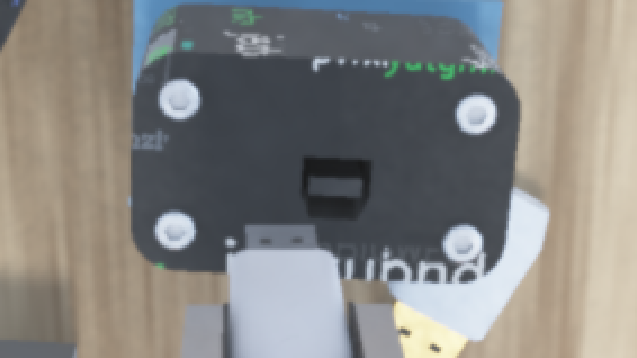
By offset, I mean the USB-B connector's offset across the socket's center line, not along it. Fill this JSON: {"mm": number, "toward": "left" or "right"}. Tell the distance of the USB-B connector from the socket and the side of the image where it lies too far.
{"mm": 8, "toward": "left"}
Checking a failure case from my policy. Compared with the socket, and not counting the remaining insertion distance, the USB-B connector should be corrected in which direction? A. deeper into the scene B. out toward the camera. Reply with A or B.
B
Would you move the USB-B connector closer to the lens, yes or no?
Yes
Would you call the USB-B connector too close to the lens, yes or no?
No
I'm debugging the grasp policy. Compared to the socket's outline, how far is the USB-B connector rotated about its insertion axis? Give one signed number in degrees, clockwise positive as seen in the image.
-3°
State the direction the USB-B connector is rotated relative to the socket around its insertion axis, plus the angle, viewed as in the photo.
counterclockwise, 3°
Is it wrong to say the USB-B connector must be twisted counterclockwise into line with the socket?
Yes
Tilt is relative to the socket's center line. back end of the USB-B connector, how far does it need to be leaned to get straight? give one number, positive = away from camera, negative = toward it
-2°
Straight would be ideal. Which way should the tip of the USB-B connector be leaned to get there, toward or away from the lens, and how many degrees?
Away from the lens, 2°
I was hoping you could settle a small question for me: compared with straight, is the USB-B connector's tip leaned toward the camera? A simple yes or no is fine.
Yes
